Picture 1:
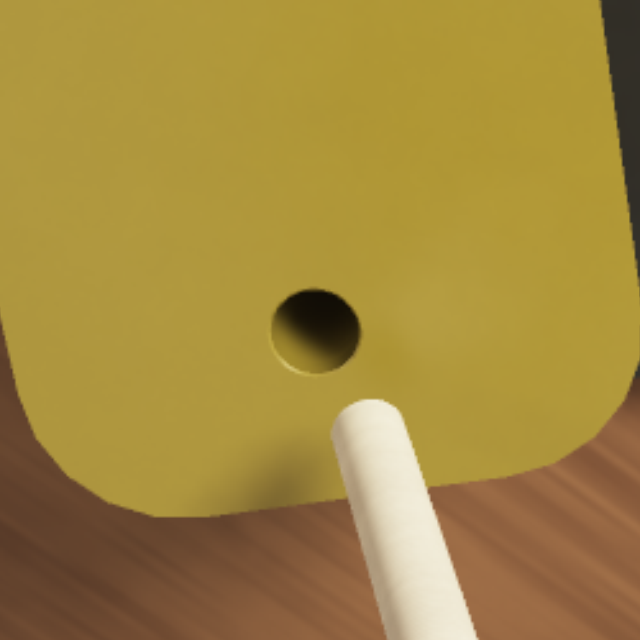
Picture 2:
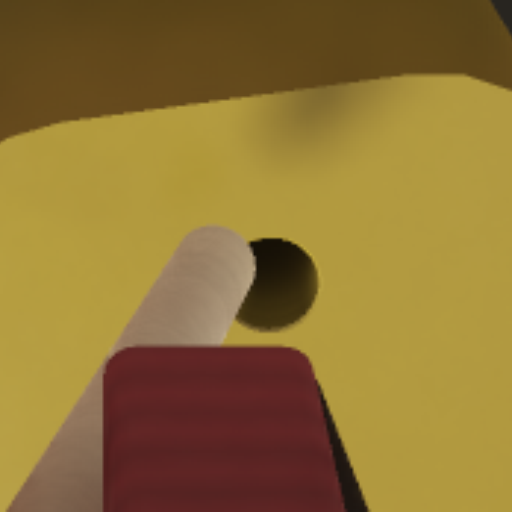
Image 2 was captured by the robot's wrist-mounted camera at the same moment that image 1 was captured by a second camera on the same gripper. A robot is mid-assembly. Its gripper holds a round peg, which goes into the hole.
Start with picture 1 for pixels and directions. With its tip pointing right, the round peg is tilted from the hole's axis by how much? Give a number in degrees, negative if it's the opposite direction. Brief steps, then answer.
Tip at (368, 431)
20 mm back along its center line: (420, 600)
If it were straight, that would be at (342, 561)
The difference has a component of 85.6 px right
At about 16.87 px/mm, that's 85.6 / 16.87 = 5.1 mm
Its tail end leans asin(5.1 / 20) = 15° that way, so its tip points left
=> -15

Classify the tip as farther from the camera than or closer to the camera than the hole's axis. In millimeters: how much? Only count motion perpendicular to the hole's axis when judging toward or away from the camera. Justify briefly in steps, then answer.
Picture 1: tip at (368, 431), hole at (314, 332)
Picture 2: tip at (214, 265), hole at (270, 284)
Let g be the gap along the axis, d the offset away from picture 1's camera, and s the offset to the right in picture 1
s ≈ 5.2 mm
In picture 1 it looks 5.4 mm out along the axis: 0.35 g + 0.93 d - 0.05 s = 5.4
In picture 2 it looks -1.8 mm out along the axis: 0.42 g - 0.8 d - 0.42 s = -1.8
Solving: g = 7.3 mm, d = 3.3 mm
=> 3.3 mm farther

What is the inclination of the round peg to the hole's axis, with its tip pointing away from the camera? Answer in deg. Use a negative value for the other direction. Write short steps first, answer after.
Tip at (368, 431)
20 mm back along its center line: (420, 600)
If it were straight, that would be at (342, 561)
The difference has a component of 26.4 px farther from the camera
At about 15.33 px/mm, that's 26.4 / 15.33 = 1.7 mm
Its tail end leans asin(1.7 / 20) = 5° that way, so its tip points closer to the camera
=> -5
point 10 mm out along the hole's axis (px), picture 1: (299, 384)
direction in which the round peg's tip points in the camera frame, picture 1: [-0.22, -0.42, 0.88]
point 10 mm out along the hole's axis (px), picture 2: (286, 354)
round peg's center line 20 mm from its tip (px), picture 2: (158, 363)
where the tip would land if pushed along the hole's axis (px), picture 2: (206, 218)
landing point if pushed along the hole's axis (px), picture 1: (375, 392)
